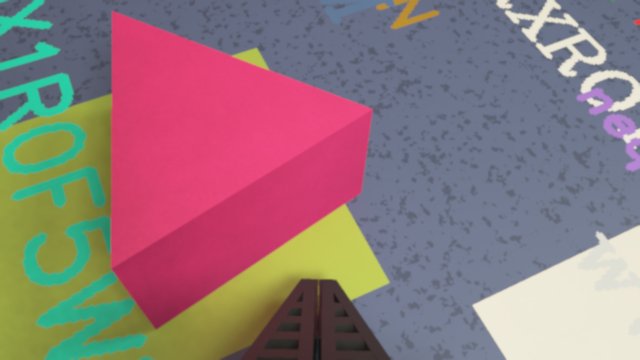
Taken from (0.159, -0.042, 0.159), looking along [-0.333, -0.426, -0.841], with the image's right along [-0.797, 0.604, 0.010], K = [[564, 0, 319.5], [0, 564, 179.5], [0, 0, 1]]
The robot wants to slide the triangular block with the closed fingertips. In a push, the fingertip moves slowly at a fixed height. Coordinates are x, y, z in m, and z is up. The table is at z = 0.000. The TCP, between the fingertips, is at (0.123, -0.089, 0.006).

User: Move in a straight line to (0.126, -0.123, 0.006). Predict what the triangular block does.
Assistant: It slides along with almost no turn.

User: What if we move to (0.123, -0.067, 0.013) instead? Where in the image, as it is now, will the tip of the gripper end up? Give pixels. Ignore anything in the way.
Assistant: (369, 349)
